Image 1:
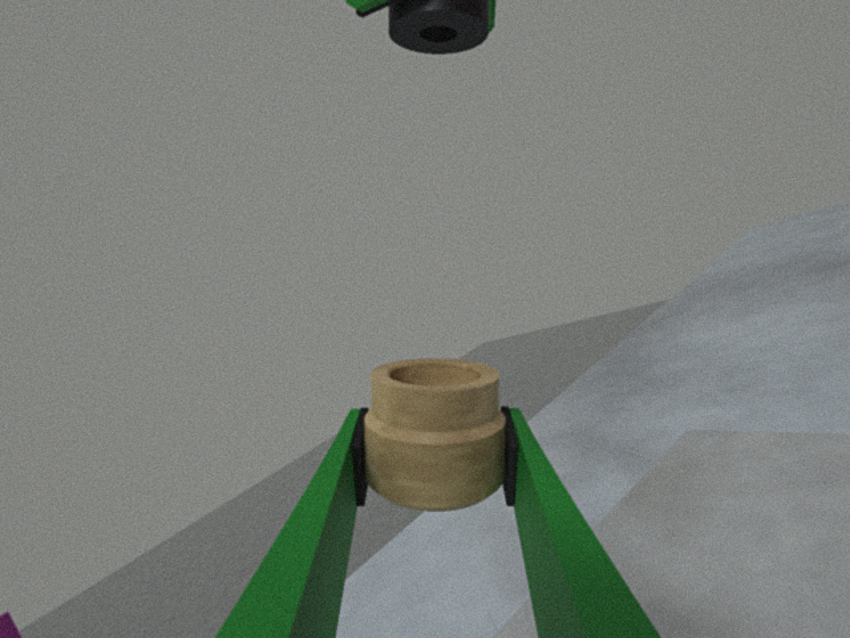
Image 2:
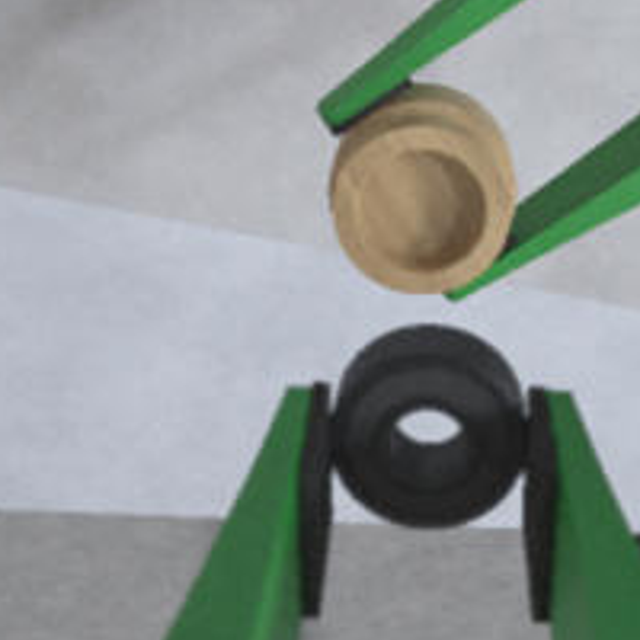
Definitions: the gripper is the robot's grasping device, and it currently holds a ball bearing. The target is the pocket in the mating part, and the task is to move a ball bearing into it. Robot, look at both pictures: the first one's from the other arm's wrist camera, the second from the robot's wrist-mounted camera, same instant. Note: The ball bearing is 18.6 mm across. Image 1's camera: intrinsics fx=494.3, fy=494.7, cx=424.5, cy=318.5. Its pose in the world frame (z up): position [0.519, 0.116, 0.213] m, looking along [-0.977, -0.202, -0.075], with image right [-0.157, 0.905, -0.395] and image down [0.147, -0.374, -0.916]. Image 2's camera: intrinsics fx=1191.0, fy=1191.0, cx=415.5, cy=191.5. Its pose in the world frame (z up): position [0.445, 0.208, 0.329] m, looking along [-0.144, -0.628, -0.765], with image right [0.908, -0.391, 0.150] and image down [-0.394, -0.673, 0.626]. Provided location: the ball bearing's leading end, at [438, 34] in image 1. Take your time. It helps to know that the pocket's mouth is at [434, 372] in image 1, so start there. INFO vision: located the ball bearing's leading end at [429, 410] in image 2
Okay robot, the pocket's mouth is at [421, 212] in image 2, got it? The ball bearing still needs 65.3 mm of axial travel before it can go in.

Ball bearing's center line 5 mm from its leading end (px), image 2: [428, 435]
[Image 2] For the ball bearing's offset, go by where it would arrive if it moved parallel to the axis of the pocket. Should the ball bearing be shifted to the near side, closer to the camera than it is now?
No
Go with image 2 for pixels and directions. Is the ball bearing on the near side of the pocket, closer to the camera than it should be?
Yes
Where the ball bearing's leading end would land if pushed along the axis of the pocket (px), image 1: [437, 375]
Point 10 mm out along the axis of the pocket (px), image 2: [420, 235]
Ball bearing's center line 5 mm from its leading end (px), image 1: [438, 5]
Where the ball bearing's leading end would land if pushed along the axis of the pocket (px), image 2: [432, 201]
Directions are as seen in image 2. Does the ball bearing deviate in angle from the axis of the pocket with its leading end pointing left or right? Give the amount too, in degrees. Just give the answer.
Right, 1°
